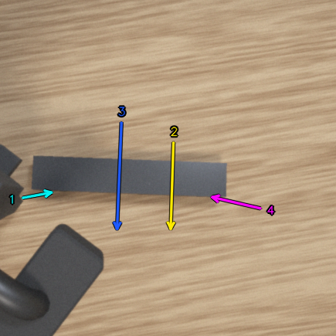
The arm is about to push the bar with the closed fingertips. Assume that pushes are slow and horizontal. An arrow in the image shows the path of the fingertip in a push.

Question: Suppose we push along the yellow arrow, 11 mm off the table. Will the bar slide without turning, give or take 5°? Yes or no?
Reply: No
